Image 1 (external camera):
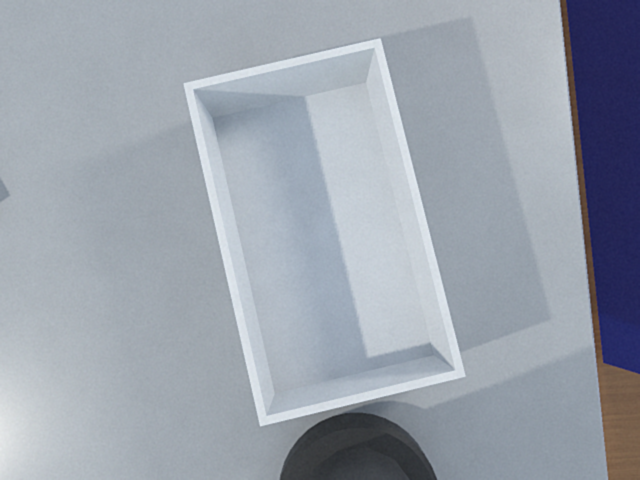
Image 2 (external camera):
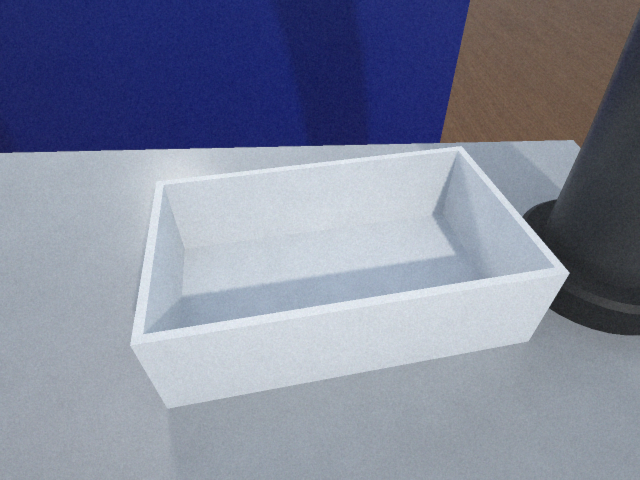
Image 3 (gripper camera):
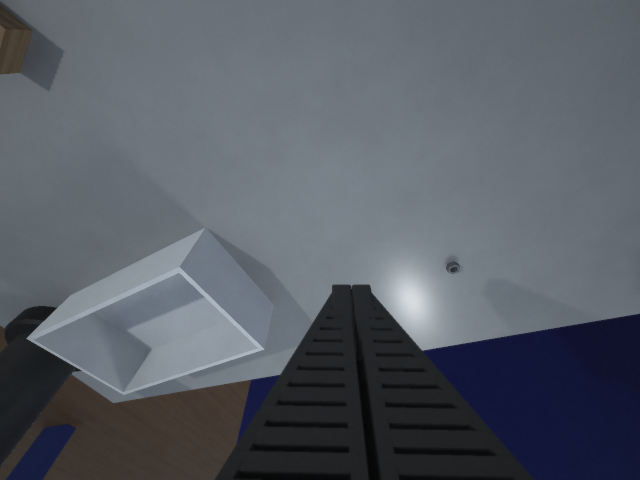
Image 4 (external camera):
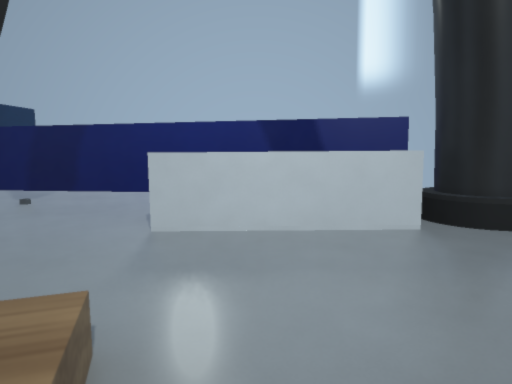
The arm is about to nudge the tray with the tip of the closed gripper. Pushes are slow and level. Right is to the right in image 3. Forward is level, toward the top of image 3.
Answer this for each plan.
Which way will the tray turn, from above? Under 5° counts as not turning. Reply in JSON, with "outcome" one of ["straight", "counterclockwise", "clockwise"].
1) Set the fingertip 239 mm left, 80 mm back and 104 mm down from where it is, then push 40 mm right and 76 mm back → {"outcome": "counterclockwise"}
